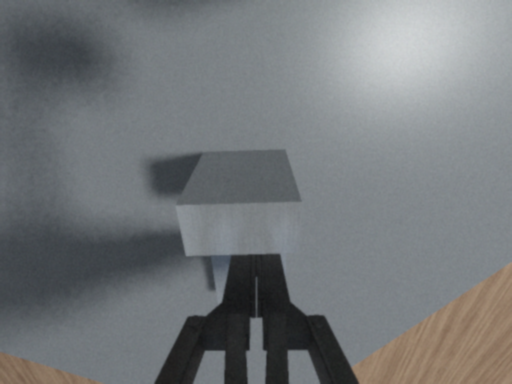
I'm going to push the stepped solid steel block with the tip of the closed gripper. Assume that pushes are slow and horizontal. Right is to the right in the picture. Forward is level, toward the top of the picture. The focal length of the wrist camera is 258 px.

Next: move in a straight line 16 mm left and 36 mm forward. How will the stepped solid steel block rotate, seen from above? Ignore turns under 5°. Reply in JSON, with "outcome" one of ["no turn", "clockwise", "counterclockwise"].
{"outcome": "no turn"}

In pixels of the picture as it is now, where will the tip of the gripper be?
(222, 195)

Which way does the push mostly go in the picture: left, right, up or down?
up

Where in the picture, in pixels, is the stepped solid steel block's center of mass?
(247, 229)

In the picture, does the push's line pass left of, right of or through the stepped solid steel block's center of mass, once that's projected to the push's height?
Through it

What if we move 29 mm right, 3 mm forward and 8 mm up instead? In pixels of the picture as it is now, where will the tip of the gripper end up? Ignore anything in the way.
(313, 260)

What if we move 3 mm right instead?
(262, 254)

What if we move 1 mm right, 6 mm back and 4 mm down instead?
(257, 257)
